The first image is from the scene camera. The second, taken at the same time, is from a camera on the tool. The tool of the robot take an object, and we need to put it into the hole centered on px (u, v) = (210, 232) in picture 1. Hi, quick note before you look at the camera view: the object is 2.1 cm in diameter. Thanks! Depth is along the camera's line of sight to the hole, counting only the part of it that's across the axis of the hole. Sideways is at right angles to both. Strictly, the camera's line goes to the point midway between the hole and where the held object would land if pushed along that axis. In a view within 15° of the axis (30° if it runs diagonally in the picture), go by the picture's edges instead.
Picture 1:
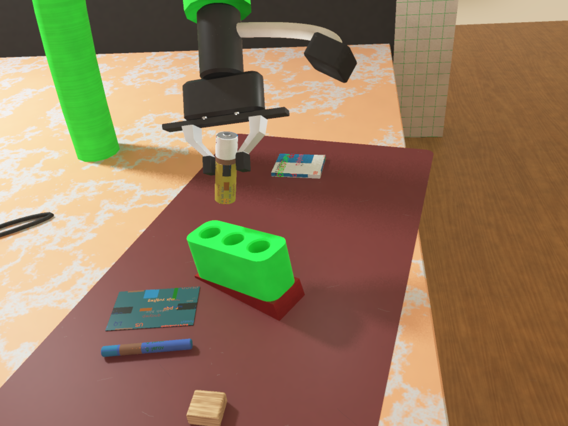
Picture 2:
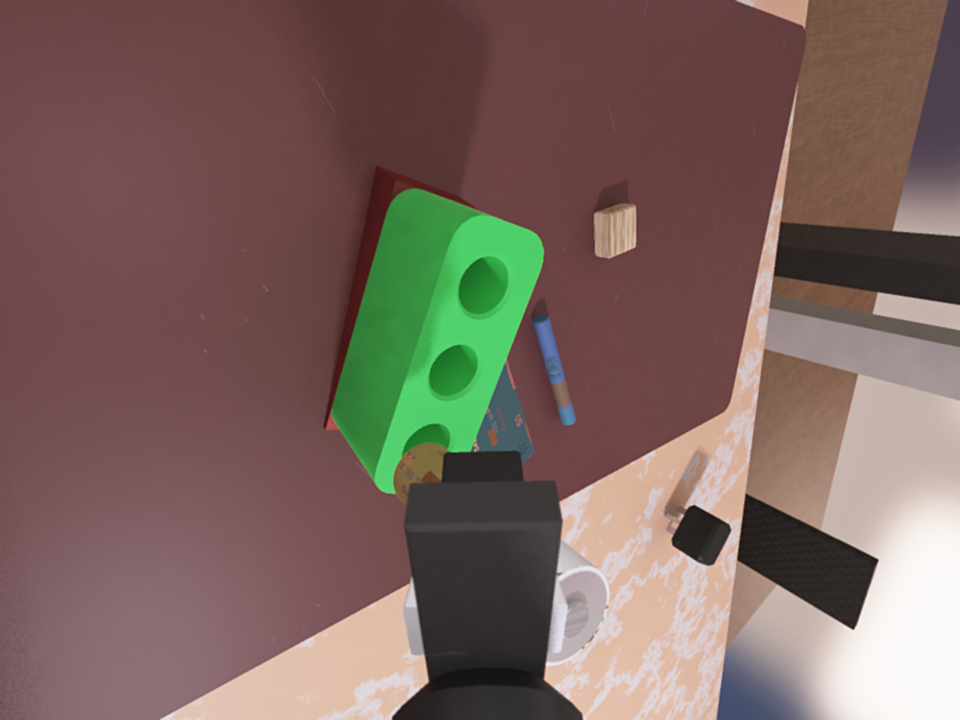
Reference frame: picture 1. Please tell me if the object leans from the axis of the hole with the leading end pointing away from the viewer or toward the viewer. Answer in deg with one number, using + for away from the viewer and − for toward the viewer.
5

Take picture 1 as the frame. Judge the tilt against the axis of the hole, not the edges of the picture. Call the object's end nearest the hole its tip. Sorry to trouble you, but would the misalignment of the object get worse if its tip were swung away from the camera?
Yes

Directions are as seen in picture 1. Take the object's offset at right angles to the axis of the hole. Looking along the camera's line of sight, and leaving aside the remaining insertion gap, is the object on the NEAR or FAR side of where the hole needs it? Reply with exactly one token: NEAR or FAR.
FAR

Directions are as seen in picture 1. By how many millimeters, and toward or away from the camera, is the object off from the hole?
5.3 mm away from the camera.

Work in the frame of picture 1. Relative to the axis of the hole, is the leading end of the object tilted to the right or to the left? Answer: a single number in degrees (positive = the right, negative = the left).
-15

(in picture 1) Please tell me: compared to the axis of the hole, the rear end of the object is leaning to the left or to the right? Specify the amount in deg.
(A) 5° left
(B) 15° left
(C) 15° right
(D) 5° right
C
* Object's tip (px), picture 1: (225,199)
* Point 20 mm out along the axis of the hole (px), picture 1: (205,215)
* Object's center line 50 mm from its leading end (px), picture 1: (226,154)
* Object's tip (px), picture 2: (424,474)
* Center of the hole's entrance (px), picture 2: (428,449)
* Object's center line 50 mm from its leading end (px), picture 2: (513,560)
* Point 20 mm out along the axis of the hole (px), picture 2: (455,480)
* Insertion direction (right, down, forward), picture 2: [-0.56, -0.43, 0.71]
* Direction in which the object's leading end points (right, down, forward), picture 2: [-0.50, -0.20, 0.84]
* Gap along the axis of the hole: 28.5 mm
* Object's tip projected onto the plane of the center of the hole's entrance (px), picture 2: (385,426)
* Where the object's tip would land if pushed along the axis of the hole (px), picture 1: (231,223)

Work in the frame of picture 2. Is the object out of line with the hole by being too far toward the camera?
Yes
